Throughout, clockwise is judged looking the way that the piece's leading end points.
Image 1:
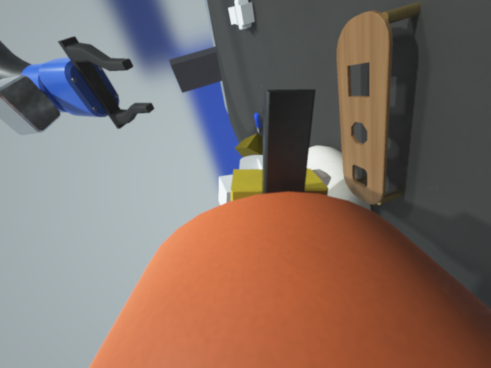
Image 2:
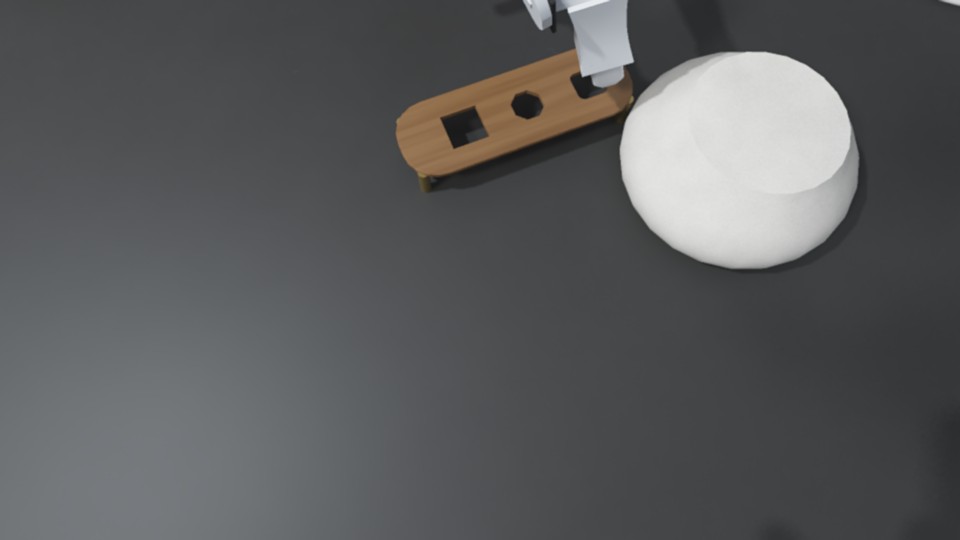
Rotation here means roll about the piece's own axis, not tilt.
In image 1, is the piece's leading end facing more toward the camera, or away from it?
away

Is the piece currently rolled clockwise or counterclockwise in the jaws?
clockwise

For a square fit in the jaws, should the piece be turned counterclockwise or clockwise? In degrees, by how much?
15 degrees counterclockwise
